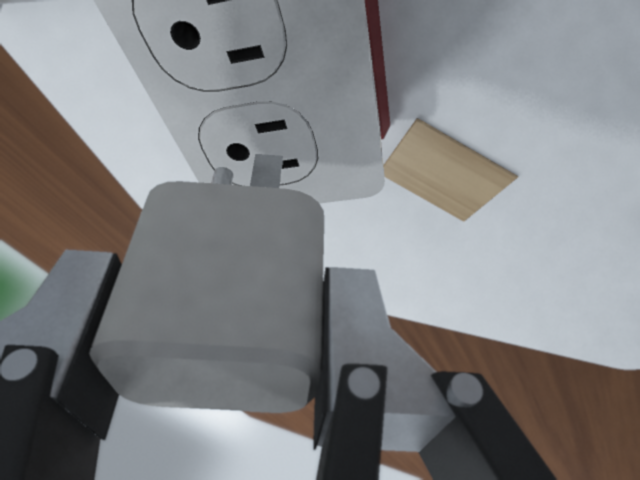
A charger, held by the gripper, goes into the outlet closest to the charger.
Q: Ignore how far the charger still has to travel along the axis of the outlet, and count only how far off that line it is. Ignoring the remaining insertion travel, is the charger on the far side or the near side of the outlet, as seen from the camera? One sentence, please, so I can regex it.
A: It is on the near side.
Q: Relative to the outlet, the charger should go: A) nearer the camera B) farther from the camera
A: B
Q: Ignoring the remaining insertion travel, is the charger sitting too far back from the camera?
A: No.
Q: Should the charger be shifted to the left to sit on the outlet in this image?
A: No
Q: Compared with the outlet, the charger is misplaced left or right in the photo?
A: Left
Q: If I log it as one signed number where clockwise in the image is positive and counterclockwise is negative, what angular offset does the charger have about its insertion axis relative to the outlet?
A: 16°
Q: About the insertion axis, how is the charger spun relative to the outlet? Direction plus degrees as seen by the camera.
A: CW 16°
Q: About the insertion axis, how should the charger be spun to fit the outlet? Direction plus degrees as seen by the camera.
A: CCW 16°
